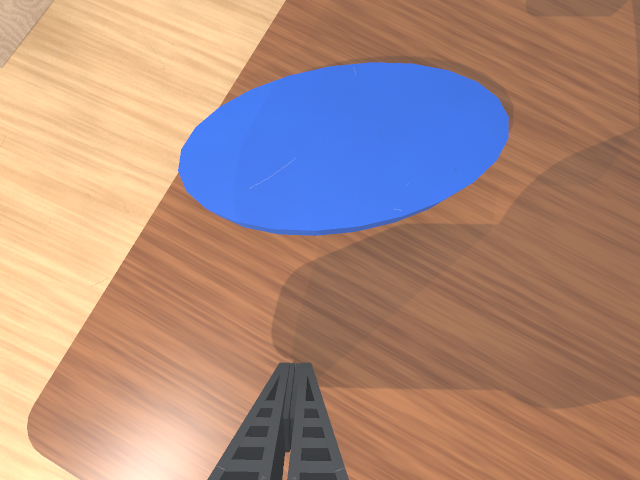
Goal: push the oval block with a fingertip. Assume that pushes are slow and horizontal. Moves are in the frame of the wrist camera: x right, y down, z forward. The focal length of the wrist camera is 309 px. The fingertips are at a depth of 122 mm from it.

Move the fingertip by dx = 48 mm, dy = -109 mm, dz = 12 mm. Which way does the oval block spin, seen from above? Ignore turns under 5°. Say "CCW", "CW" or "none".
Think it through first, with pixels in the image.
The push goes from [295, 378] to [409, 114].
In the image, it goes mostly up.
The center of mass is at [343, 151].
The push's line passes right of the center of mass.
Pushing up, right of the center of mass, turns it counterclockwise.
Answer: CCW

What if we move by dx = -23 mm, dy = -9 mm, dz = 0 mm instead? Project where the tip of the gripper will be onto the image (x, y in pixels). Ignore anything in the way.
[237, 356]

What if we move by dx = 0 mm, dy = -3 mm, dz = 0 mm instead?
[295, 370]

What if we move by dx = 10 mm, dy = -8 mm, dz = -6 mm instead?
[322, 364]
